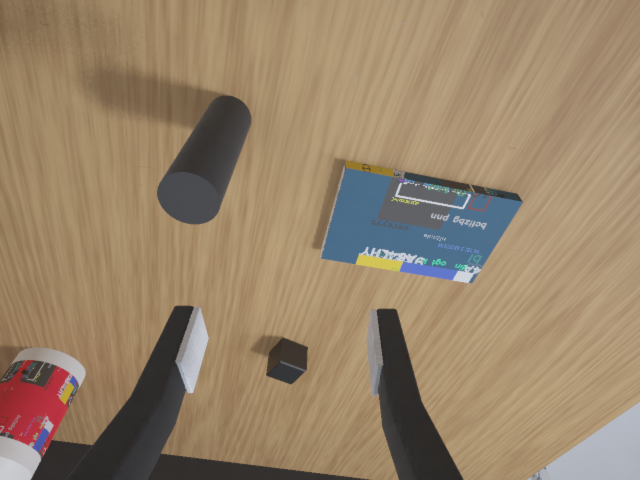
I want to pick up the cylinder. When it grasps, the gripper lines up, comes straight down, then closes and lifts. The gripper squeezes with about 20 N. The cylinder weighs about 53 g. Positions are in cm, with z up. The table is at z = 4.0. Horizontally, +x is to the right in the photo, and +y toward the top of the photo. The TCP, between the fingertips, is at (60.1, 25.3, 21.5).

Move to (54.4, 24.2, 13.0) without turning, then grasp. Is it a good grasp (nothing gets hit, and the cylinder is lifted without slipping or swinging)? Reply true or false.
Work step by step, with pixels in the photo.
Open fingertips: (129, 190) and (226, 191)
Their height above the table: 9.0 cm
Way in: clear.
The fingers overlap it by 0.6 cm from their tips.
Width at the pads: 2.7 cm
Once gripped, the pads press on it head-on.
Weight: about 53 g
Center of mass: (212, 151), 0.1 cm horizontally from the middle of where it's gripped
The pads can hold that.
Answer: true

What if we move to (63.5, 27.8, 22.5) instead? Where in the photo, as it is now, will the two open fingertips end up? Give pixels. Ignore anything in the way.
(328, 285) and (538, 288)

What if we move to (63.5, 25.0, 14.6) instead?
(326, 196) and (435, 197)

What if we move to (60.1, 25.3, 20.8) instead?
(210, 303) and (366, 305)

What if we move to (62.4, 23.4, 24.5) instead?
(282, 467) and (465, 470)

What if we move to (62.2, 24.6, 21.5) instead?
(280, 338) and (438, 341)

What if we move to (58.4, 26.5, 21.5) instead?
(131, 290) and (306, 293)

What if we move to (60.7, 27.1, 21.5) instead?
(214, 276) and (396, 278)

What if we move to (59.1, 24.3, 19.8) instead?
(192, 298) and (330, 300)
